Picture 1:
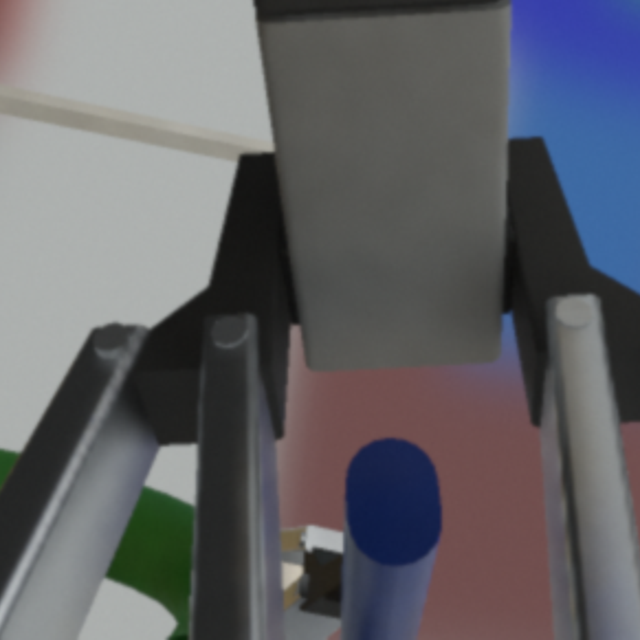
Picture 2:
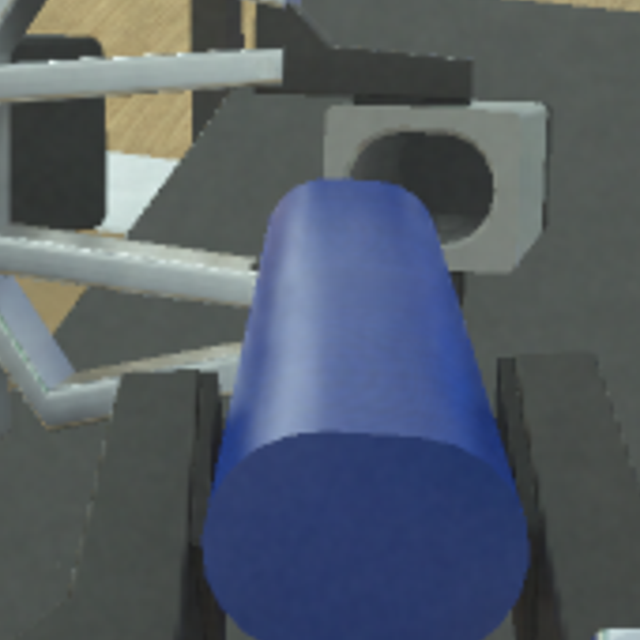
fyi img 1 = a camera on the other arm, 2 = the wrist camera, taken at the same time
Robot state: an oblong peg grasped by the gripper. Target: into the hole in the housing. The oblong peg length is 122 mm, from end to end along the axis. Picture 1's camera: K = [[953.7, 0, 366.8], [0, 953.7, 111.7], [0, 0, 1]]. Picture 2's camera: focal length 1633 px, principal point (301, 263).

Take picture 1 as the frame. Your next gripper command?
Swing the oblong peg's tail end 5° right and 12° to the near side, pivoting on its leading end. Twist it 3° counterclockwise, as seen from its tail end. Shift the oblong peg 3.6 mm right and 1.2 mm to the far side. Then slide it straight in.
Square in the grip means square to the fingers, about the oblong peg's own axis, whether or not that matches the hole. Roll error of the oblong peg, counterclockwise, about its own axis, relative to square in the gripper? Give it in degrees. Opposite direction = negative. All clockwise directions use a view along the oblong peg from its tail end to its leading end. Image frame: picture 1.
-6
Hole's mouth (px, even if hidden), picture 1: (398, 280)
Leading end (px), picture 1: (393, 499)
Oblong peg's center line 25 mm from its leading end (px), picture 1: (387, 543)
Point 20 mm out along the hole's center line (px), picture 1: (403, 360)
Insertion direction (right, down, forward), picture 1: [-0.06, -0.82, -0.57]
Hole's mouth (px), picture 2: (419, 188)
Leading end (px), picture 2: (351, 242)
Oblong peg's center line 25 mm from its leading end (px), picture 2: (352, 278)
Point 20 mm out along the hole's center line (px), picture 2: (402, 197)
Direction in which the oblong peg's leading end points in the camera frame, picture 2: [0.02, -0.21, 0.98]
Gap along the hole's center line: 60.2 mm
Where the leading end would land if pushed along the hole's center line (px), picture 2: (412, 207)
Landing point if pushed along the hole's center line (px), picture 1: (377, 286)
